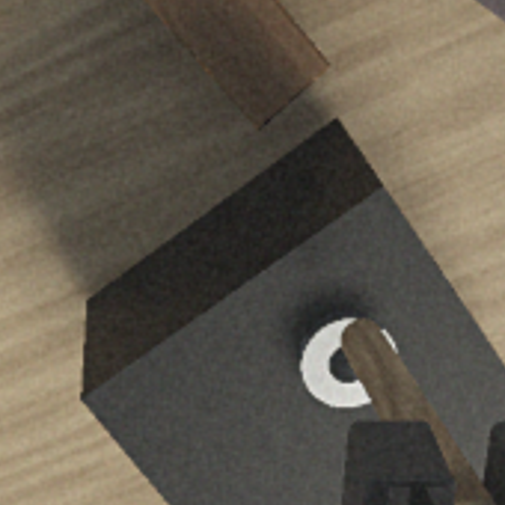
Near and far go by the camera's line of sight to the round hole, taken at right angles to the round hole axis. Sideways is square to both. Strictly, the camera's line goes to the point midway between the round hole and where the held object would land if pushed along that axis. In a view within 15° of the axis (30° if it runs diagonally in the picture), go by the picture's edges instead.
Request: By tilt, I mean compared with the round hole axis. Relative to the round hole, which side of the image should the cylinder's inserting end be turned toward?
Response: Right
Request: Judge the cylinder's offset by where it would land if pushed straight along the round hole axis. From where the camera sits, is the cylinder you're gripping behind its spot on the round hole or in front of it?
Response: In front
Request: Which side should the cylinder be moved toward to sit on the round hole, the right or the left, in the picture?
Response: left
